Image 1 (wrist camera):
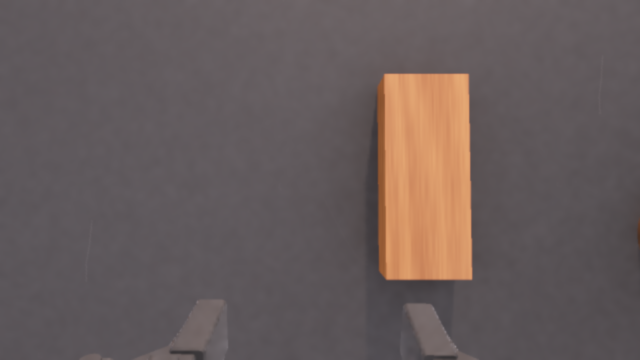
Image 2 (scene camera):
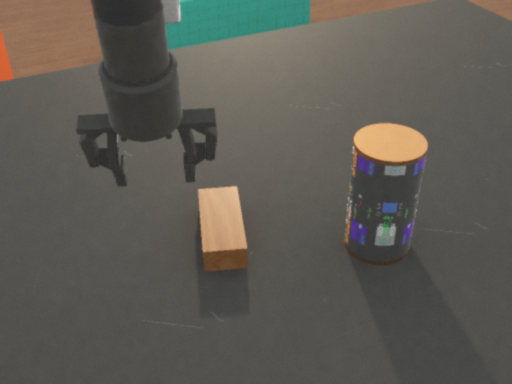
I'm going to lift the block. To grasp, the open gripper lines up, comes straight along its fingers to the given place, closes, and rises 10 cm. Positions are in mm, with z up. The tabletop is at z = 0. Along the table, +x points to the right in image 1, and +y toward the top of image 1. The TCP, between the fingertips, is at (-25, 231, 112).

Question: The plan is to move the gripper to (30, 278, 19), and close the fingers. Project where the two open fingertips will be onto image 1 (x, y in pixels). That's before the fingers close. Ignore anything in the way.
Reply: (374, 178) and (471, 180)

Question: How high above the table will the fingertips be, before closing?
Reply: 19 mm

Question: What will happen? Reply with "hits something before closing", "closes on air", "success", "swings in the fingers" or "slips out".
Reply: success
